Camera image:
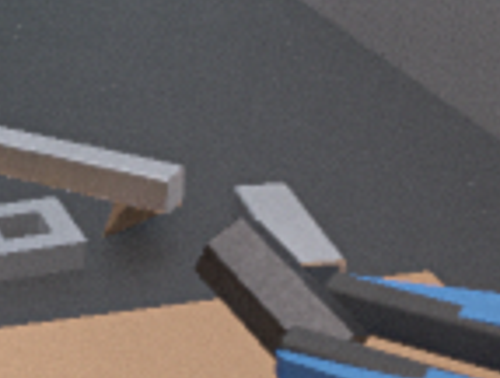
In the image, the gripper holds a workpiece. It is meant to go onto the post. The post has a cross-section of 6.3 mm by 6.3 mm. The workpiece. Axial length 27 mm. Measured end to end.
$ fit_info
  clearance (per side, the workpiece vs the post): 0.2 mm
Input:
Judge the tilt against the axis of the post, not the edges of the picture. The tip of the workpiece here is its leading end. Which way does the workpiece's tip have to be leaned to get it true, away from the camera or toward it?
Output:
Toward

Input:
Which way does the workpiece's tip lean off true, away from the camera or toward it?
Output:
Away

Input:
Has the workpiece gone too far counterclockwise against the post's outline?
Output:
No

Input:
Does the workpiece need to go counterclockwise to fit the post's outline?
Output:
Yes

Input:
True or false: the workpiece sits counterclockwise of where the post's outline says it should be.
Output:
False.

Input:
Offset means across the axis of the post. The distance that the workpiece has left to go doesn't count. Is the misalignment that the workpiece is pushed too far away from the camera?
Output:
Yes

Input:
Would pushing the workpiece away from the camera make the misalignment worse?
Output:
Yes

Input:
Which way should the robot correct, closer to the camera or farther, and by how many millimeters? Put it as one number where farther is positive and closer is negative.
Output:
-12 mm

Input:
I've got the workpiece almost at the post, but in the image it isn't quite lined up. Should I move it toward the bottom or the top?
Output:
top

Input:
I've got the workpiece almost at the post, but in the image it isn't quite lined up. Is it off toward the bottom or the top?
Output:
bottom

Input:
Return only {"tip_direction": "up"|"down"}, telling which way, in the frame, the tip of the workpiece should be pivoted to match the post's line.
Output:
{"tip_direction": "down"}
